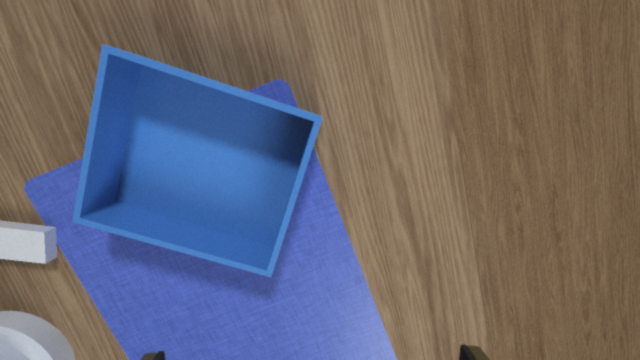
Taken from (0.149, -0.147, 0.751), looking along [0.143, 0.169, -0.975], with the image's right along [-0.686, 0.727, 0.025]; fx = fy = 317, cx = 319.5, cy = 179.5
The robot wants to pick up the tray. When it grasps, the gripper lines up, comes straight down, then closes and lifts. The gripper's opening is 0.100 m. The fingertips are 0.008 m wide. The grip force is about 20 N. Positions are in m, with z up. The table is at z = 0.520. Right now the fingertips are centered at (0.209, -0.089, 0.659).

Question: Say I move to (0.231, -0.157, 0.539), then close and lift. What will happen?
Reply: A finger hits the tray on the way in.
